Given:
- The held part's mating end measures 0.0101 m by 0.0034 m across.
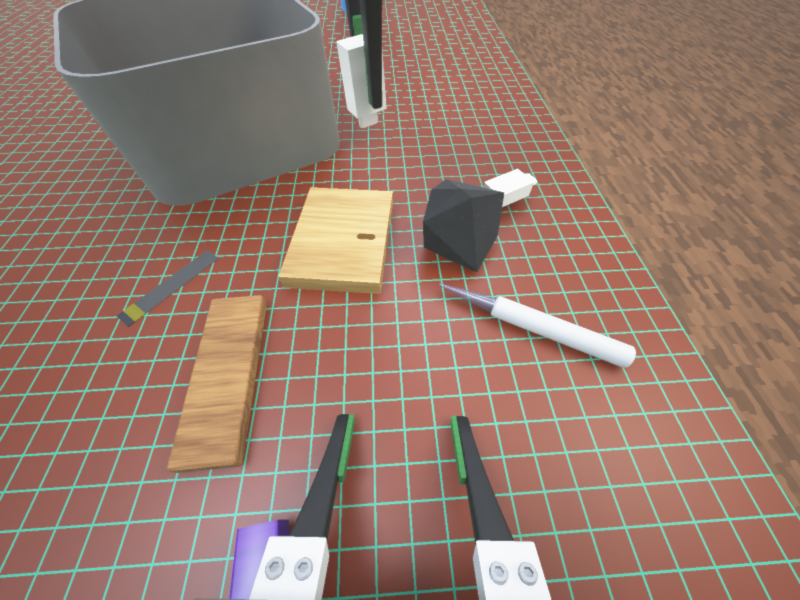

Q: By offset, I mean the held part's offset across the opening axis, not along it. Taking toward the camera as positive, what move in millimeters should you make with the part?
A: 26.6 mm

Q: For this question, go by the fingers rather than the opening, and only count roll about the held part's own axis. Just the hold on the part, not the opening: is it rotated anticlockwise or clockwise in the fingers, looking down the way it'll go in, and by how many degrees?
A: Anticlockwise, 11°

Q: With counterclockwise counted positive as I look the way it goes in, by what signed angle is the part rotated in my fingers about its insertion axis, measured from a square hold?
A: 11°

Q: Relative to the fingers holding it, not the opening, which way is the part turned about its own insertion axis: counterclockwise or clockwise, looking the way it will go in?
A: Counterclockwise

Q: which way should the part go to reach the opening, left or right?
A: left

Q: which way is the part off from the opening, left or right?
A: right

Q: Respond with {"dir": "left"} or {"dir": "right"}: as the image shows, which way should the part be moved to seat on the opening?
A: {"dir": "left"}

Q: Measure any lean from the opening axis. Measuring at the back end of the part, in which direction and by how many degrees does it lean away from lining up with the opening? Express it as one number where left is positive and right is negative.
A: +2°

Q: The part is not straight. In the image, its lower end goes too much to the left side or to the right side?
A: right

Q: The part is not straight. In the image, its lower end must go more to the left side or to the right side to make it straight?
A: left

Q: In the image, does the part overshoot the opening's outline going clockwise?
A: No.
